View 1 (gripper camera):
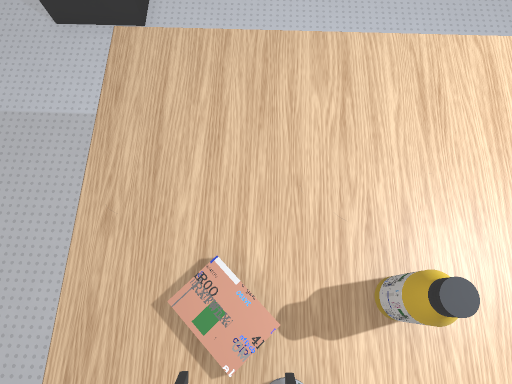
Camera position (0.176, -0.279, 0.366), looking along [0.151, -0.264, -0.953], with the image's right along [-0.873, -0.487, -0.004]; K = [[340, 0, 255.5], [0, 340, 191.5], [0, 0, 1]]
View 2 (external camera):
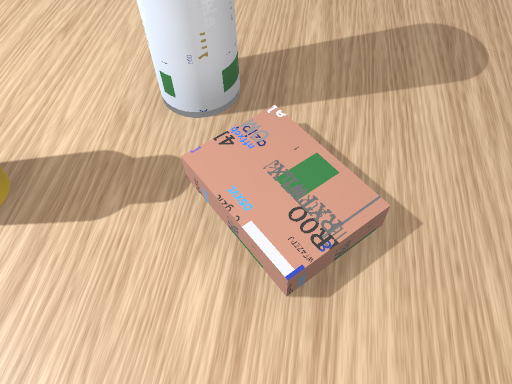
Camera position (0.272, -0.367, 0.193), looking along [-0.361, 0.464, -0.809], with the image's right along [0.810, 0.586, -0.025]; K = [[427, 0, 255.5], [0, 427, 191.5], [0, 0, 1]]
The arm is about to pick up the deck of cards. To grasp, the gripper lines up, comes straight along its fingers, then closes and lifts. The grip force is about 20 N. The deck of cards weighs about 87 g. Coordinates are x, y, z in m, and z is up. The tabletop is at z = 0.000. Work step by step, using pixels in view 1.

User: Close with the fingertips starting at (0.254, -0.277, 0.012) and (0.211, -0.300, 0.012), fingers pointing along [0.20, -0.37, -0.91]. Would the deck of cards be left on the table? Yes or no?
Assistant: Open fingertips: (189, 263) and (237, 264)
Their height above the table: 0.012 m
Way in: clear.
The fingers overlap it by 0.009 m from their tips.
They meet a corner or a slope.
That's too steep for friction to hold.
Answer: Yes
